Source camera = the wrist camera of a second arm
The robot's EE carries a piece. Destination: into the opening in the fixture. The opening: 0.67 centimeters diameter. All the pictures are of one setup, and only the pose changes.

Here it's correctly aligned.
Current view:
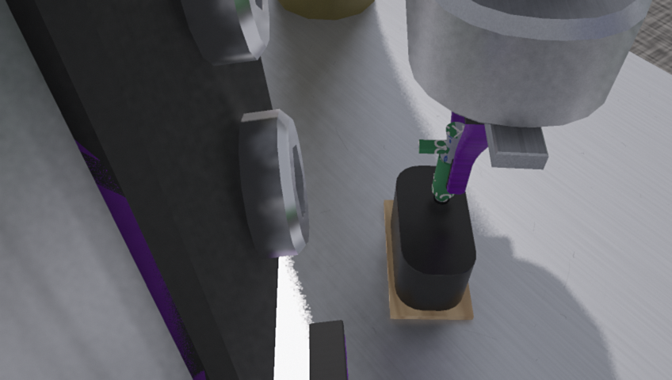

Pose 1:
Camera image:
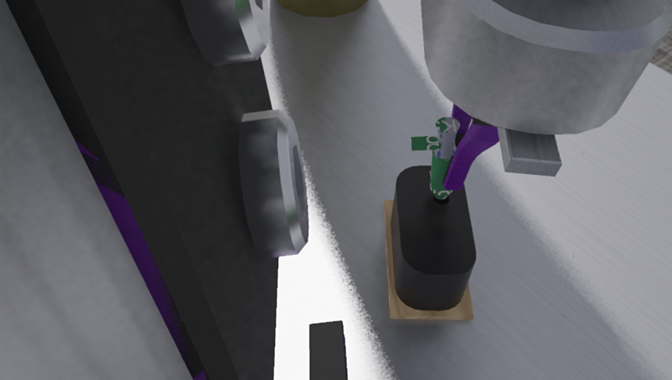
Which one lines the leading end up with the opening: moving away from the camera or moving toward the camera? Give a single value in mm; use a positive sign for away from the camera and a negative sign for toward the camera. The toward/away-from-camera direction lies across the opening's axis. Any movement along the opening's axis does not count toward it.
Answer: -1.1
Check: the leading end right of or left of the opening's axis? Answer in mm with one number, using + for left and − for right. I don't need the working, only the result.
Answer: 0.5
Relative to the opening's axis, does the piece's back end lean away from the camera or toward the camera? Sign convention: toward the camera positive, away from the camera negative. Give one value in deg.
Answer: -1

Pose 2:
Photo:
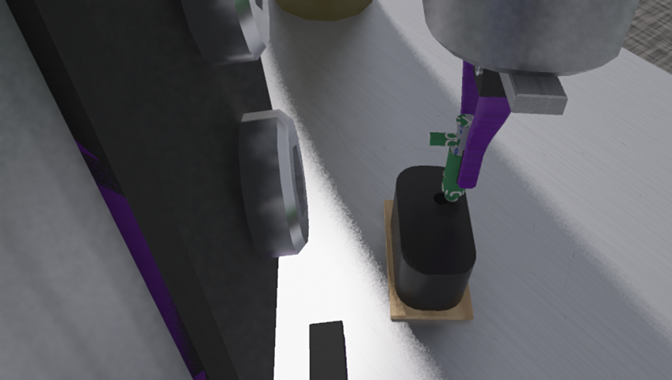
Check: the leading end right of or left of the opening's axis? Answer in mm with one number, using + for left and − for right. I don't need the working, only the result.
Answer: -4.1
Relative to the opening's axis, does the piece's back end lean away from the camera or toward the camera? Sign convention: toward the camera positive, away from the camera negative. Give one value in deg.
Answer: -8

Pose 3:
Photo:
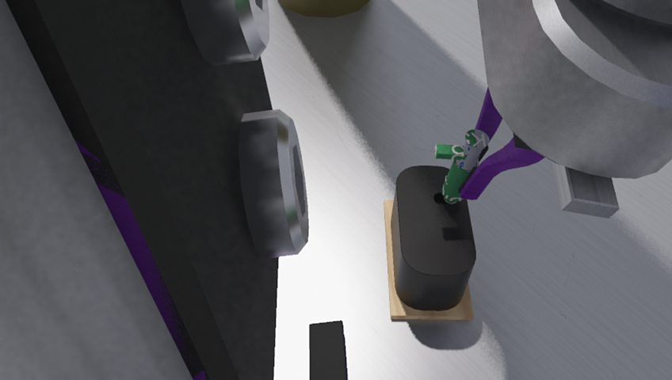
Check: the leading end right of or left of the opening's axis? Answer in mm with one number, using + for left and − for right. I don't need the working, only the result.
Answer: -3.9
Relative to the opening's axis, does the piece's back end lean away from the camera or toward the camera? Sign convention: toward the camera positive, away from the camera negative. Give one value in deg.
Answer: 3

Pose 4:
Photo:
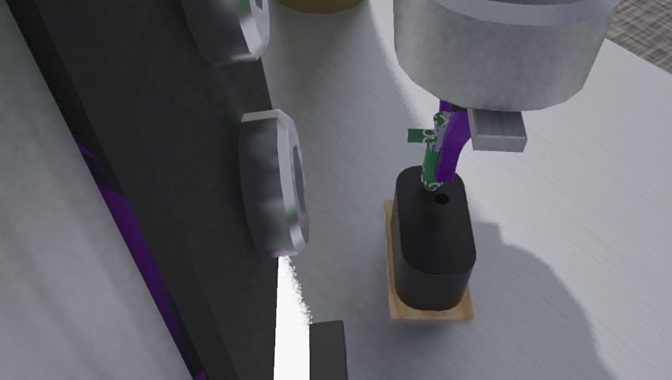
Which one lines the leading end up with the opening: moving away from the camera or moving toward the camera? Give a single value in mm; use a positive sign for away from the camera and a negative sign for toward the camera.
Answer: -5.9
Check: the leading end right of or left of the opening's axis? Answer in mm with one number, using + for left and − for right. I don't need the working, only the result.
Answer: 5.7
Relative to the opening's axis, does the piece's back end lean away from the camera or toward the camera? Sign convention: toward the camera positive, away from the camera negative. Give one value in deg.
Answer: 0

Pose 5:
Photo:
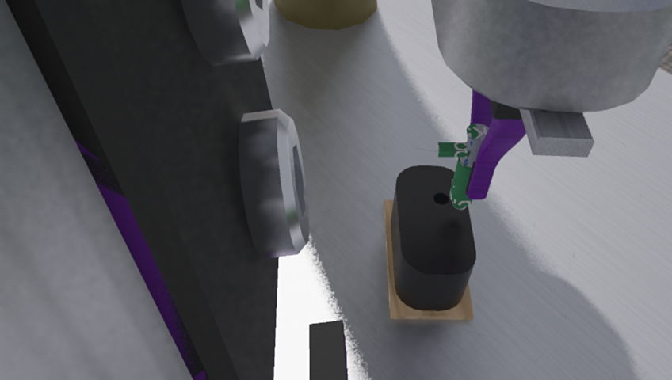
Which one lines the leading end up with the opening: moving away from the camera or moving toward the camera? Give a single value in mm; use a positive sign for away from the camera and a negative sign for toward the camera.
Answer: 6.9
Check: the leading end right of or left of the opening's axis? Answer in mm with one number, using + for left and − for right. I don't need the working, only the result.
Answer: -8.2
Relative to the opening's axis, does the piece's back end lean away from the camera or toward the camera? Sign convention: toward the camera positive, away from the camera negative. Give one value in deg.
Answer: -3

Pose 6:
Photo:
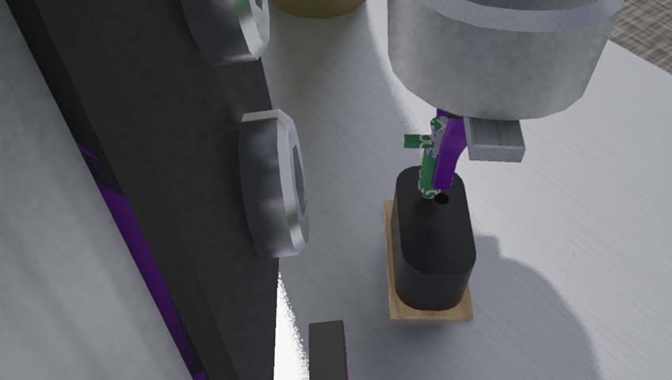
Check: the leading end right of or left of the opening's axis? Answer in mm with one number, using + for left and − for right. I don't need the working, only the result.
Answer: 5.9
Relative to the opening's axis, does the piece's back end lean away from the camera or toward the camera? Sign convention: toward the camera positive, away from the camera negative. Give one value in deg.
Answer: -2

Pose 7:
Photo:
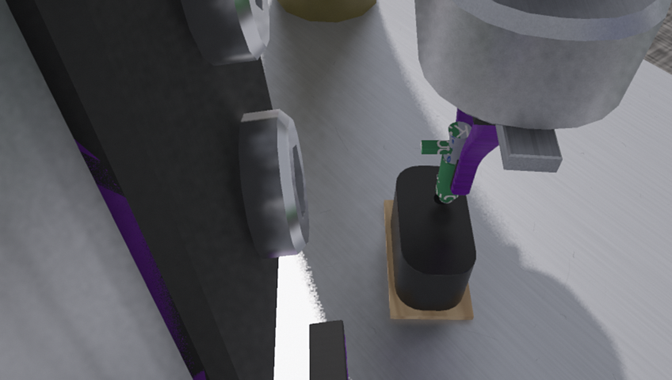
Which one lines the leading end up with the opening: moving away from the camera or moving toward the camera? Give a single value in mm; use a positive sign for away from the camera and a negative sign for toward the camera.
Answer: 2.3
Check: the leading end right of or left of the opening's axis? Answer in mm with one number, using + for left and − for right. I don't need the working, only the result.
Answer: -2.0
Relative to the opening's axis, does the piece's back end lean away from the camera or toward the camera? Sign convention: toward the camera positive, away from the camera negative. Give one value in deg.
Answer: 0
